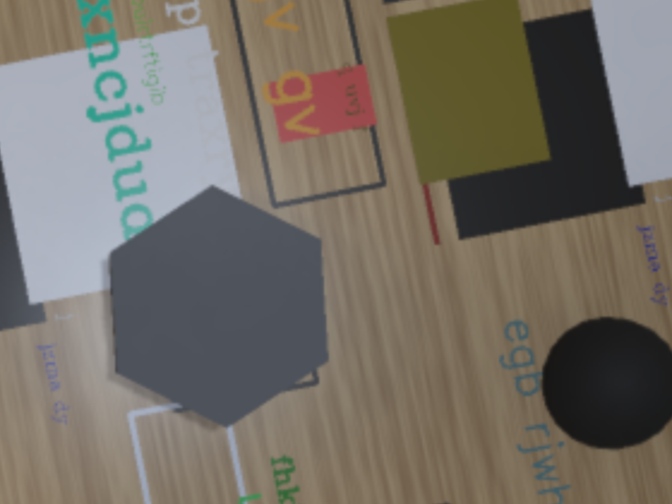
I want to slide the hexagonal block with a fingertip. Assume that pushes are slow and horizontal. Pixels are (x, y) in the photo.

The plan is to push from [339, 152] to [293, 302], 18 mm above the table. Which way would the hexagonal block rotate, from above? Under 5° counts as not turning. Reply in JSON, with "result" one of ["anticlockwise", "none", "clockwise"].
{"result": "clockwise"}
